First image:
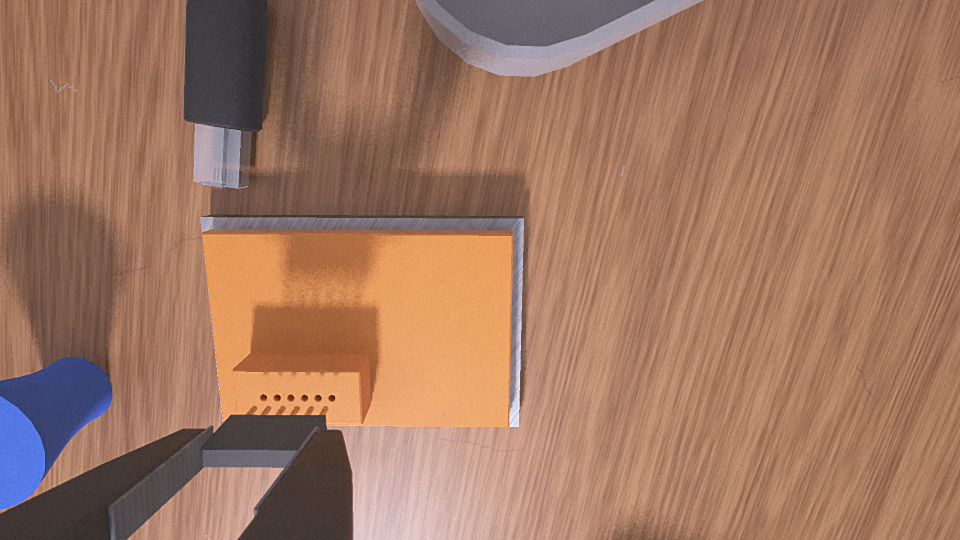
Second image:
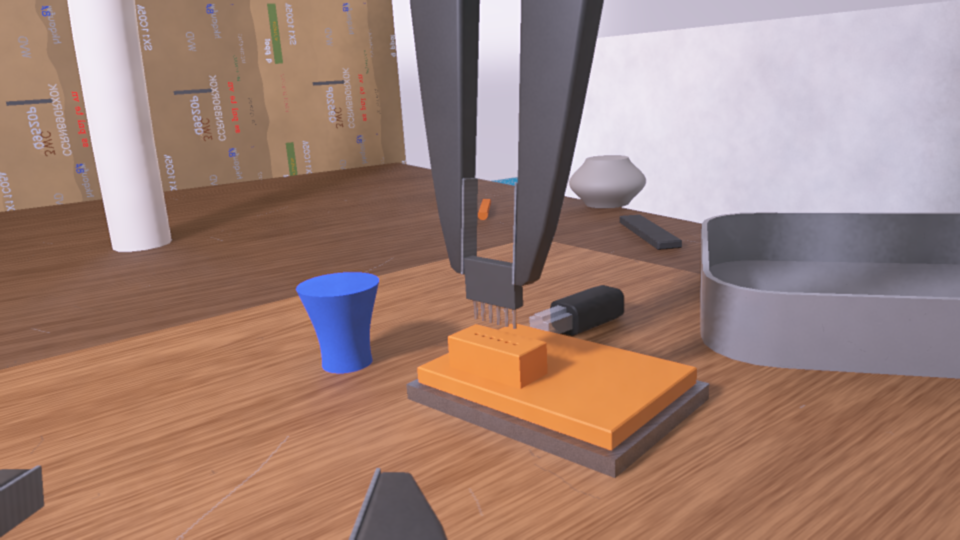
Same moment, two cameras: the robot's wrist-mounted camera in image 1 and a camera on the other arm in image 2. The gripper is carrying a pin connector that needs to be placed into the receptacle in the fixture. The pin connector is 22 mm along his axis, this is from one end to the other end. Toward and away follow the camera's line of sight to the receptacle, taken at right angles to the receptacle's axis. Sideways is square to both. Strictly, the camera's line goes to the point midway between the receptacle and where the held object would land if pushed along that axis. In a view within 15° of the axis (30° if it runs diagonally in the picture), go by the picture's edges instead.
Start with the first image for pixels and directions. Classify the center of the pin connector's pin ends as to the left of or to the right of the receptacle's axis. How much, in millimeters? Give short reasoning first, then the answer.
Leading end at [290, 408], receptacle at [297, 397]
Gap along the axis ≈ 5.7 mm
Pushed straight in, it lands at [297, 397]
Its miss has a component of 0.0 px left
Scale that way ≈ 3.95 px/mm
Offset = 0.0 / 3.95 = 0.0 mm
Answer: 0.0 mm
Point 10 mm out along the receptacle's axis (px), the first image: [284, 416]
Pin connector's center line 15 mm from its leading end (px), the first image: [267, 439]
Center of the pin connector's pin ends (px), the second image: [495, 323]
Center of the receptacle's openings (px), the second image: [496, 338]
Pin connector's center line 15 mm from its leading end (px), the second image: [493, 281]
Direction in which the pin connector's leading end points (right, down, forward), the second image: [0.06, 0.96, 0.28]
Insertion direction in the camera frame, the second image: [0.06, 0.96, 0.28]
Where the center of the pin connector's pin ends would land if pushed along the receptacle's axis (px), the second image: [496, 338]
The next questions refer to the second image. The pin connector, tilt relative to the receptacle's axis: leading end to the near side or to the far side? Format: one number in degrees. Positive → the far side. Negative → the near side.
0
